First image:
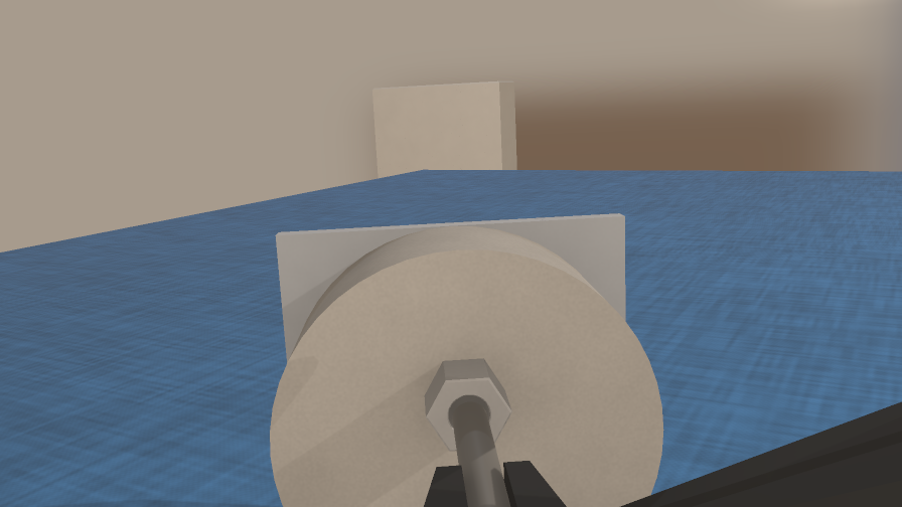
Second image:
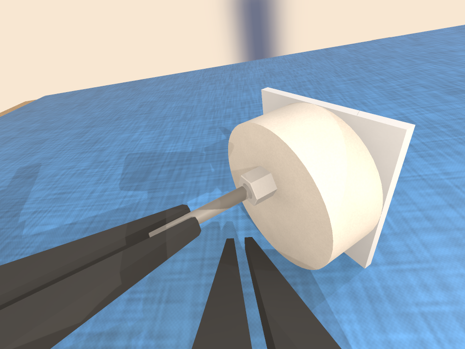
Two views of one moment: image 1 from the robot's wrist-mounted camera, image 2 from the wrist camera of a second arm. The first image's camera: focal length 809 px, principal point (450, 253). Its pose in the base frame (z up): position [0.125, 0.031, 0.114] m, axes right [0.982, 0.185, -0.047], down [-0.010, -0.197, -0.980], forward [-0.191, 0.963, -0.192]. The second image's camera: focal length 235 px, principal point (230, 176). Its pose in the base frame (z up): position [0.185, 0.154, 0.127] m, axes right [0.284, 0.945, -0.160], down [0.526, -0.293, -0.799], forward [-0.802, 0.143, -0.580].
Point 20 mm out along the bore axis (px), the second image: (211, 209)
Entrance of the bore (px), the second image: (247, 191)
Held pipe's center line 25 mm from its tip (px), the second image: (198, 216)
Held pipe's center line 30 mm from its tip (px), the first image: (484, 493)
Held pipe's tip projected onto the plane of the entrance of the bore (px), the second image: (247, 191)
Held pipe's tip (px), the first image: (469, 418)
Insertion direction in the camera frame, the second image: [0.85, -0.41, 0.33]
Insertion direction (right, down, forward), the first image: [-0.05, -0.19, 0.98]
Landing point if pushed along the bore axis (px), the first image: (469, 415)
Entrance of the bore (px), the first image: (469, 415)
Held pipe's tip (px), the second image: (244, 192)
